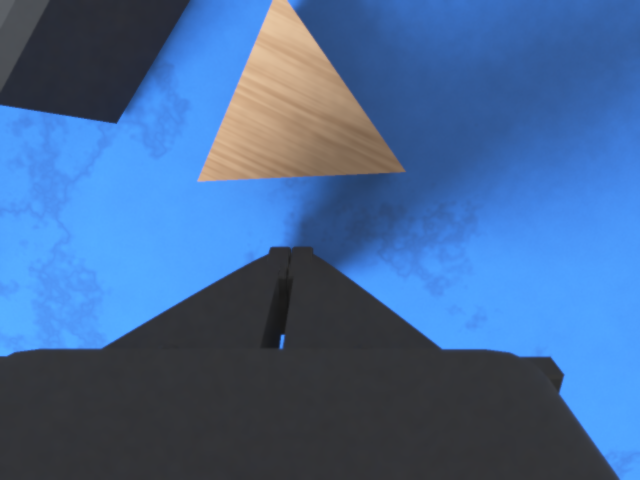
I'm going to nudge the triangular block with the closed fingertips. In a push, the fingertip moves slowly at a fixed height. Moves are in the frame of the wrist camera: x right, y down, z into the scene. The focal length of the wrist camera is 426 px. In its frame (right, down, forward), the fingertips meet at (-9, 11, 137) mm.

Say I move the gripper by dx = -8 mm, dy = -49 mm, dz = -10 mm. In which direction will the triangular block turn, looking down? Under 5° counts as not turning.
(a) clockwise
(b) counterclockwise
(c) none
a
